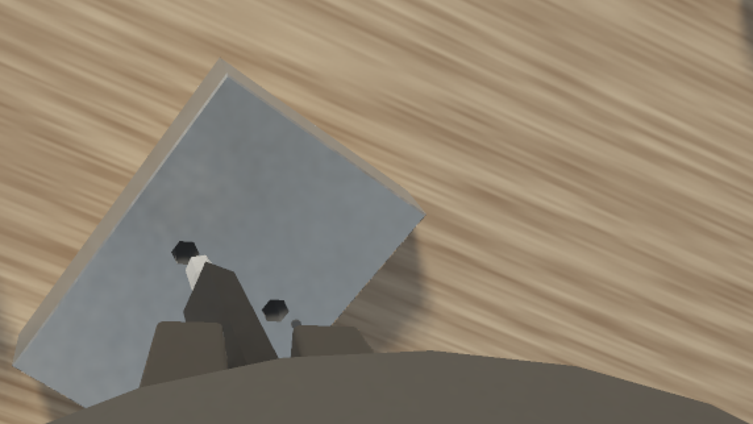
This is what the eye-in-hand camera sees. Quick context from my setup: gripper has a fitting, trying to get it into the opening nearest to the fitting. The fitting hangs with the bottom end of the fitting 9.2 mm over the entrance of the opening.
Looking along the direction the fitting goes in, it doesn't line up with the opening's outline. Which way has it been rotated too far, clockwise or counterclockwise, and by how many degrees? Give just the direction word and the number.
counterclockwise 13
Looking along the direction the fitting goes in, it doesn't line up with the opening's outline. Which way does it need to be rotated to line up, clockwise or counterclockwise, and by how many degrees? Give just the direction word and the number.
clockwise 13
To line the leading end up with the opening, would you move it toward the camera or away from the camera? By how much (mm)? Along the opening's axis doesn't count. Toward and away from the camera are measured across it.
Away, 0.7 mm
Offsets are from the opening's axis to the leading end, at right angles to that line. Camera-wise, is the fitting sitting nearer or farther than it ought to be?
nearer
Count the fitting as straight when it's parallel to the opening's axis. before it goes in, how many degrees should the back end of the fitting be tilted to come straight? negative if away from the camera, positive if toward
-4°
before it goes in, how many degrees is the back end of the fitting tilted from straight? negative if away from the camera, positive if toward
+4°
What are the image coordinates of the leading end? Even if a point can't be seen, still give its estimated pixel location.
x=199, y=267
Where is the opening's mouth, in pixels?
x=185, y=253
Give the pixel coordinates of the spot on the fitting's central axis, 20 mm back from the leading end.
x=214, y=308
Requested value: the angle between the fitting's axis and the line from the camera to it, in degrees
21°
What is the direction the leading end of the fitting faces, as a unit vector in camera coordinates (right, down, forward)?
[-0.08, -0.31, 0.95]
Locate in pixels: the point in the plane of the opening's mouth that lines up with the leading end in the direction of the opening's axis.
x=196, y=247
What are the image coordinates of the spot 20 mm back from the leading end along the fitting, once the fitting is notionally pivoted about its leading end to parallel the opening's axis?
x=208, y=317
